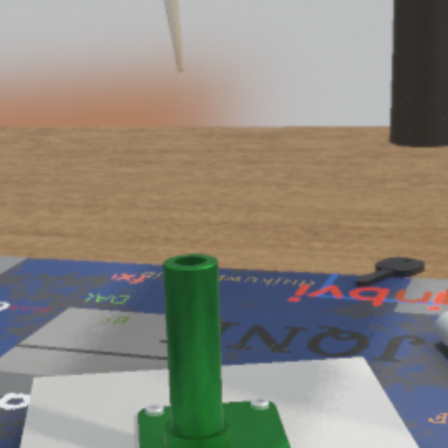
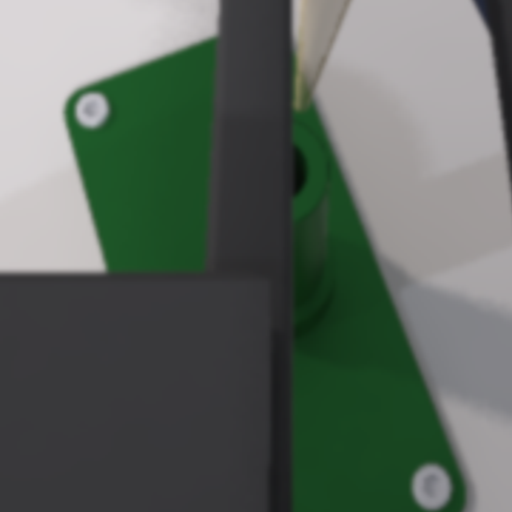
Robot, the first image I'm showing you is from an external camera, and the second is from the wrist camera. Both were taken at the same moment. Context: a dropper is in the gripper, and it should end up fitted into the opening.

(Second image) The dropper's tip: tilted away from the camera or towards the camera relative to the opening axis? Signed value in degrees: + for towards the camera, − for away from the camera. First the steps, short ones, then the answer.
Tip at [301, 105]
20 mm back along its center line: [318, 29]
If it were straight, that would be at [302, 37]
The difference has a component of 8.4 px away from the camera
At about 9.47 px/mm, that's 8.4 / 9.47 = 0.9 mm
Its rear end leans asin(0.9 / 20) = 3° that way, so its tip points towards the camera
=> 3
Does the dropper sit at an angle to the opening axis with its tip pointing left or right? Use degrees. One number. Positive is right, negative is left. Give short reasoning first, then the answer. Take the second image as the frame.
Tip at [301, 105]
20 mm back along its center line: [318, 29]
If it were straight, that would be at [302, 37]
The difference has a component of 16.3 px right
At about 9.55 px/mm, that's 16.3 / 9.55 = 1.7 mm
Its rear end leans asin(1.7 / 20) = 5° that way, so its tip points left
=> -5
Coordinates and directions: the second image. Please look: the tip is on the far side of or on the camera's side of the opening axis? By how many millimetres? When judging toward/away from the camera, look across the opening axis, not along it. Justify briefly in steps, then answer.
The second image: tip at [301, 105], opening at [278, 170]
The first image: tip at [180, 71], opening at [190, 261]
Let g be the gap along the axis, d the offset away from the second image's camera, and s the offset to the right in the second image
s ≈ 3.1 mm
In the second image it looks 6.7 mm out along the axis: 0.29 g + 0.96 d - 0.02 s = 6.7
In the first image it looks 48.8 mm out along the axis: 0.96 g - 0.26 d + 0.08 s = 48.8
Solving: g = 48.5 mm, d = -7.6 mm
=> camera's side, 7.6 mm
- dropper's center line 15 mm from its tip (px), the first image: [172, 10]
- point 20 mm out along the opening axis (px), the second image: [276, 122]
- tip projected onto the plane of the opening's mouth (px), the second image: [299, 226]
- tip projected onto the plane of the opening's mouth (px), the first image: [188, 253]
